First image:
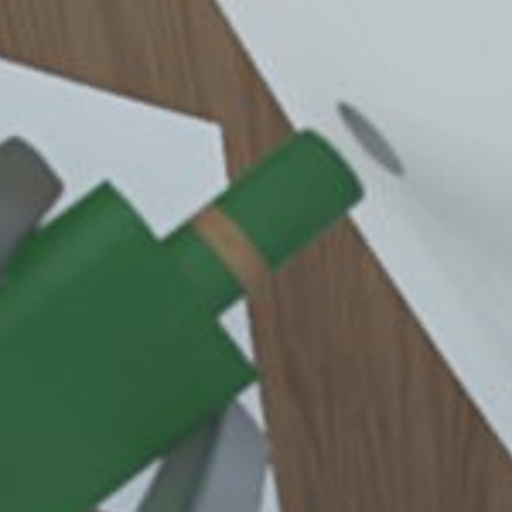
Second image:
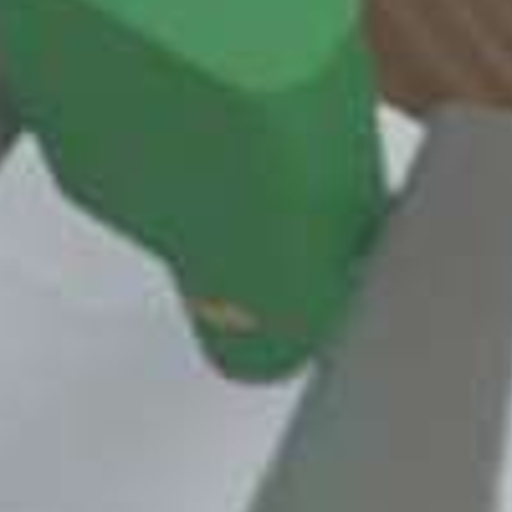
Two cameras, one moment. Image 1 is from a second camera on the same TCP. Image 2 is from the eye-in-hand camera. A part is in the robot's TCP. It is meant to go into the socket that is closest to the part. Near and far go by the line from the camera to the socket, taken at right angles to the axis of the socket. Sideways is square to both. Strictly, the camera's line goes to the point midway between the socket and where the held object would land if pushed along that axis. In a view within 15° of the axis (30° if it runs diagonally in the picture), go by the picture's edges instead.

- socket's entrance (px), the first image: (369, 140)
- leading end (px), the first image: (335, 162)
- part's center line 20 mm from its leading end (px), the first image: (120, 332)
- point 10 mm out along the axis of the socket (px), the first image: (267, 223)
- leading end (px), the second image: (259, 326)
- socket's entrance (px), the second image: (259, 329)
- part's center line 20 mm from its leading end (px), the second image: (207, 177)
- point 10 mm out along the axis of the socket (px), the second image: (236, 263)
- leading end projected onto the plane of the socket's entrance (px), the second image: (266, 347)
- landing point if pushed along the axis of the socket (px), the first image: (369, 133)

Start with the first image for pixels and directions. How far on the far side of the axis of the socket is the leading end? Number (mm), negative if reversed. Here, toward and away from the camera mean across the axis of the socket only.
-1.2

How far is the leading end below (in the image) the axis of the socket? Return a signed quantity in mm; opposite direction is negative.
-0.4

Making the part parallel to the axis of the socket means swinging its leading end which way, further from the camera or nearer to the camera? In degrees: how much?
0°

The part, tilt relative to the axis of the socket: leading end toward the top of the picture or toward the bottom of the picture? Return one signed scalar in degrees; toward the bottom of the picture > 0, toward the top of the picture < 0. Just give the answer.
0

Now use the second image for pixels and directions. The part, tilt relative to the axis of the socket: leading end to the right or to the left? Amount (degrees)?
0°
